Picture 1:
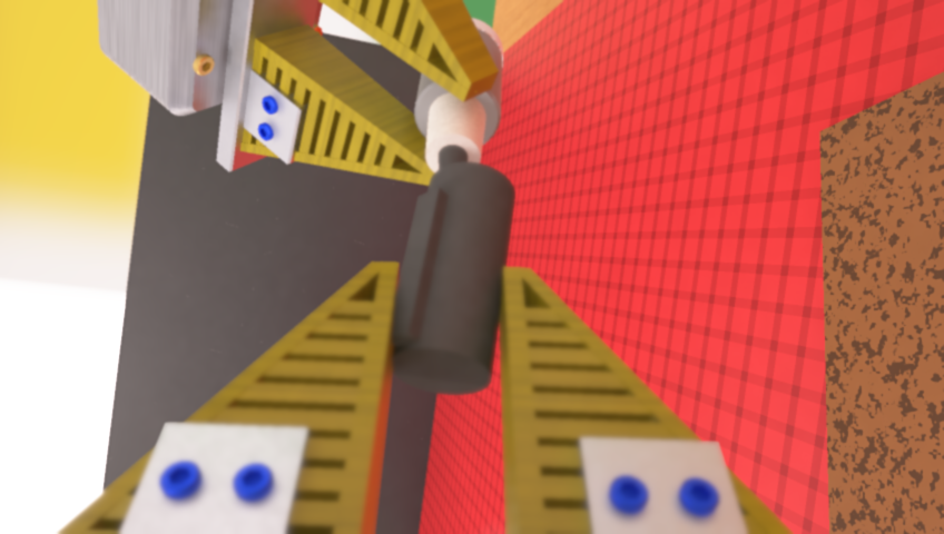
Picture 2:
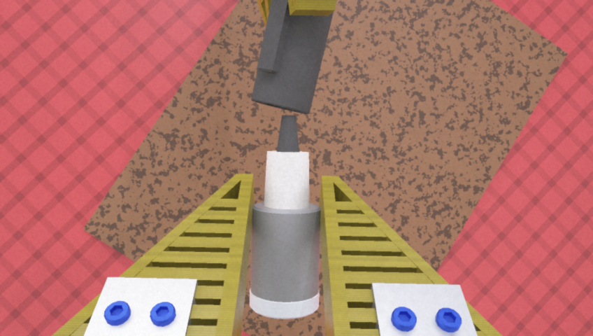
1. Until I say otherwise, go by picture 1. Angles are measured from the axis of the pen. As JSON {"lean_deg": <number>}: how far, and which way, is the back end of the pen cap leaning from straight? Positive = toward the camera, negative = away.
{"lean_deg": -11}

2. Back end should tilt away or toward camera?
toward

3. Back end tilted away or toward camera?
away

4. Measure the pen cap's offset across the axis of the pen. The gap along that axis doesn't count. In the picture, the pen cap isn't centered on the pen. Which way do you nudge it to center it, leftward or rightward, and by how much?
Leftward, 4 mm

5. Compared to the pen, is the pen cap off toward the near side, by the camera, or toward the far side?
Toward the near side, 1 mm.

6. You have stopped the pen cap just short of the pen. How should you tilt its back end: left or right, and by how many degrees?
Right, 4°
